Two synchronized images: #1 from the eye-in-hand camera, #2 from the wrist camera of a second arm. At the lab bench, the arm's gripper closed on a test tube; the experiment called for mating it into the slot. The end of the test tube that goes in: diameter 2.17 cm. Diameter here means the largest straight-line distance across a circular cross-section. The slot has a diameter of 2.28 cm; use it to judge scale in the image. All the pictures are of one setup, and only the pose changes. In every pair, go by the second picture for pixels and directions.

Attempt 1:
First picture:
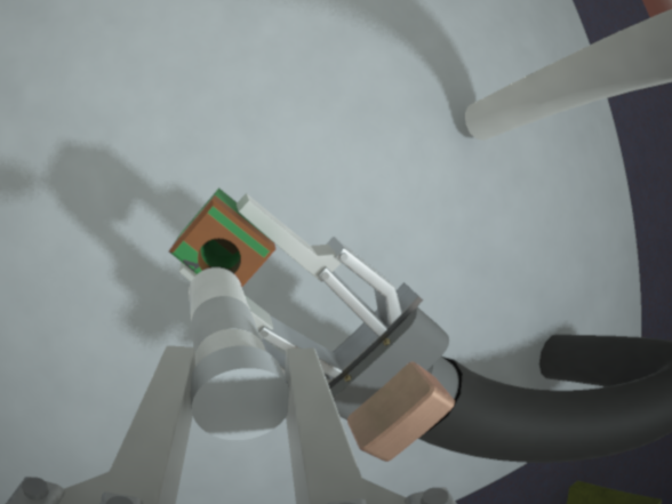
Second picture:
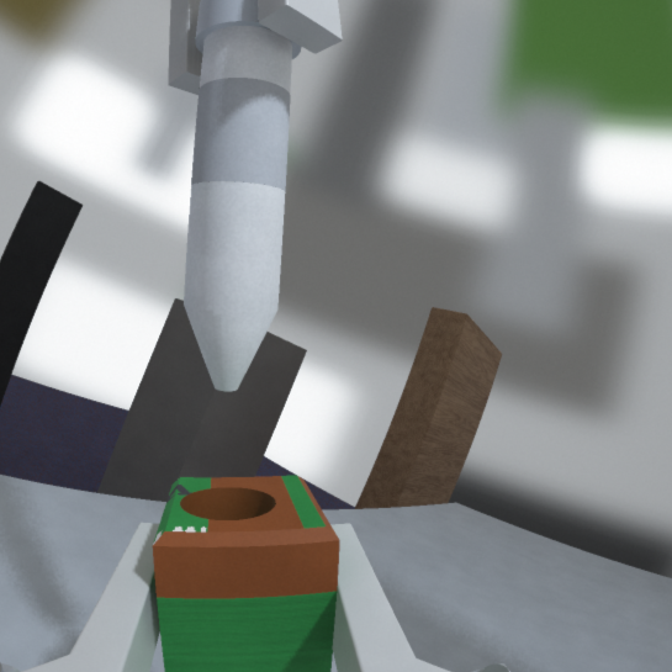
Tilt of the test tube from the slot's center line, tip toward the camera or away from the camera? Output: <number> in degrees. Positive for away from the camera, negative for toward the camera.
10

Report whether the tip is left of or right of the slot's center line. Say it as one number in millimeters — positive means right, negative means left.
0.0
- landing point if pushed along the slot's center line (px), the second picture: (227, 499)

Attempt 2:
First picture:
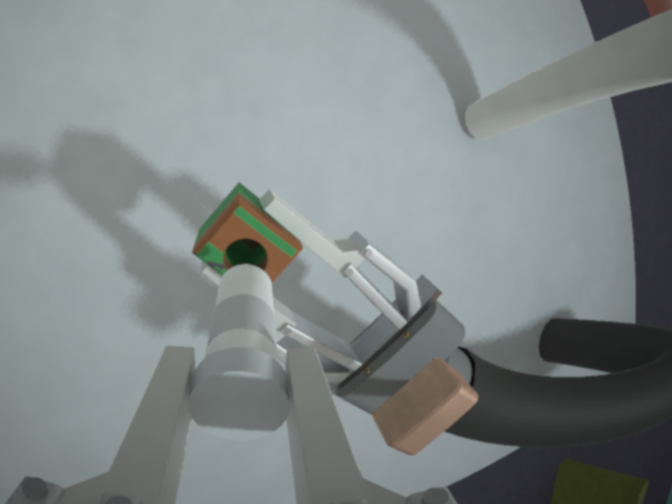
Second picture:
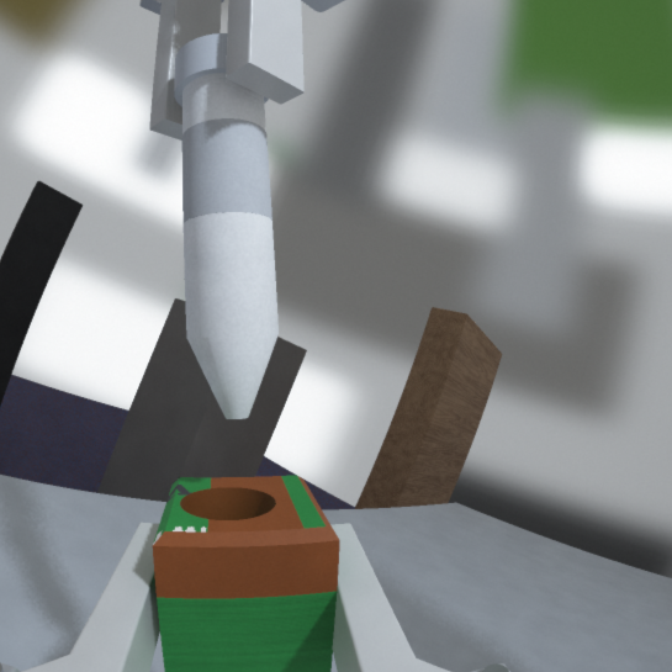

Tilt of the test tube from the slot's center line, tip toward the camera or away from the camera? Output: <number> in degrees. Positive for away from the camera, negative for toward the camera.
-1

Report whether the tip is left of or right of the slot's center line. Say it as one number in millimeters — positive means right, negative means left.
2.4
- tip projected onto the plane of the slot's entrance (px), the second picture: (238, 499)
